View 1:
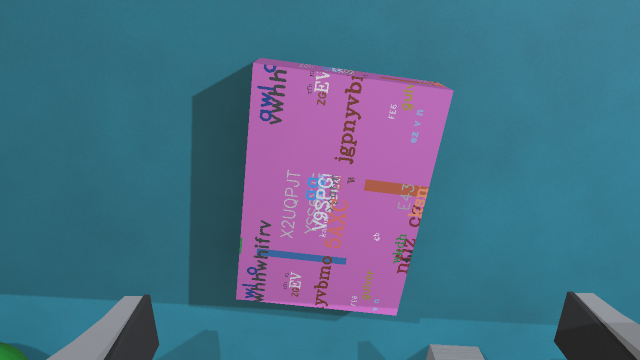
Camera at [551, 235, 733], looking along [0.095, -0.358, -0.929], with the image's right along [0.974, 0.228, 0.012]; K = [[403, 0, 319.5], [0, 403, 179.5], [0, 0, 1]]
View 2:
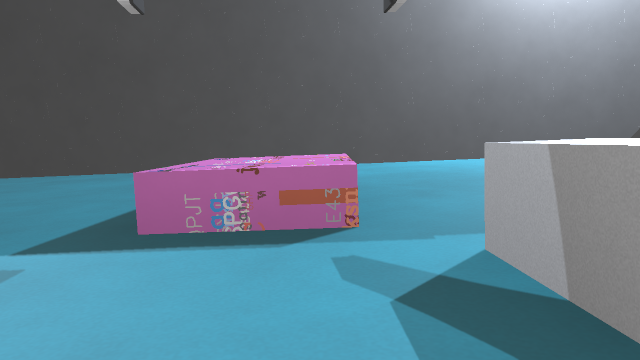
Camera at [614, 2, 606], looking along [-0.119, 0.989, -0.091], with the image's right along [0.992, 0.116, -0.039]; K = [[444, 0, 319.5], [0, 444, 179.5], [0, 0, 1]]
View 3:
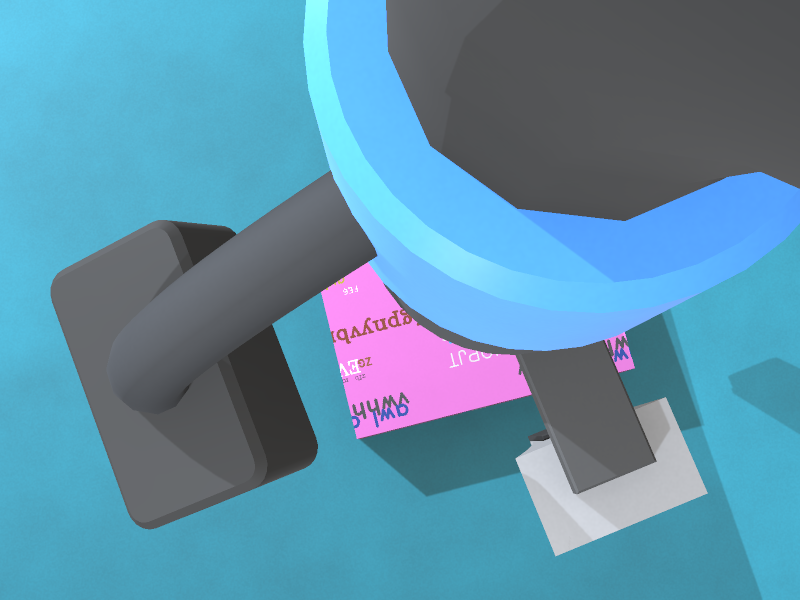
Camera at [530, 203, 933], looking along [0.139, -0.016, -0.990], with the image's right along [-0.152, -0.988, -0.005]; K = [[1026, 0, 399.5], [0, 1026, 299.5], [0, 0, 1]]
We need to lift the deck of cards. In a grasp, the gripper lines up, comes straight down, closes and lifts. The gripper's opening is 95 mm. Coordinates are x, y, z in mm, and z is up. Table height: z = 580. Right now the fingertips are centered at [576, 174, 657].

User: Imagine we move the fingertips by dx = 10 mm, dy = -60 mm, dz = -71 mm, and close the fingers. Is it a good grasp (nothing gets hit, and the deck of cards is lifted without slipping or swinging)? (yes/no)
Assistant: no

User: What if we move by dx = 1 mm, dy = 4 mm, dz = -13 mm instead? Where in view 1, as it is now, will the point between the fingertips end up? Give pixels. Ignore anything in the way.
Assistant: [360, 271]

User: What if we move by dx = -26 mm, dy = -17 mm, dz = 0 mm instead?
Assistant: [237, 355]
